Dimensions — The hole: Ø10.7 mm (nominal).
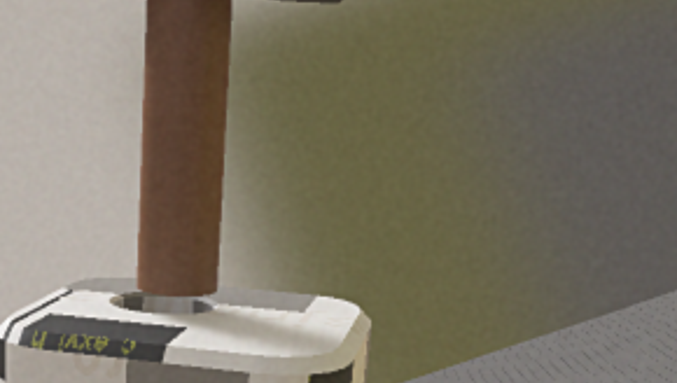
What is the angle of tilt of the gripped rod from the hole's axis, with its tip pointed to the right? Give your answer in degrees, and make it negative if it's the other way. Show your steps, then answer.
Tip at (177, 288)
20 mm back along its center line: (185, 88)
If it were straight, that would be at (186, 88)
The difference has a component of 0.3 px to the left
At about 10.18 px/mm, that's 0.3 / 10.18 = 0.0 mm
Its back end leans asin(0.0 / 20) = 0° that way
Answer: 0
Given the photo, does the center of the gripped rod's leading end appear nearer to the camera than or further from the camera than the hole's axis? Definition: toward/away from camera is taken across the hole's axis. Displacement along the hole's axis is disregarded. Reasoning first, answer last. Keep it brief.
Tip at (177, 288), hole at (163, 302)
Gap along the axis ≈ 2.2 mm
Pushed straight in, it lands at (176, 309)
Its miss has a component of 6.2 px nearer to the camera
Scale that way ≈ 2.0 px/mm
Offset = 6.2 / 2.0 = 3.1 mm
Answer: Nearer
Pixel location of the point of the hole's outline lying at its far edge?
(164, 292)
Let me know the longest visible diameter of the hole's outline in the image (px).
101 px
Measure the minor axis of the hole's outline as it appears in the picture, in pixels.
21 px
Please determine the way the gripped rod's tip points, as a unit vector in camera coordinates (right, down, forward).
[-0.06, 0.96, 0.26]
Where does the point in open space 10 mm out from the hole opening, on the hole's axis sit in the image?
(167, 207)
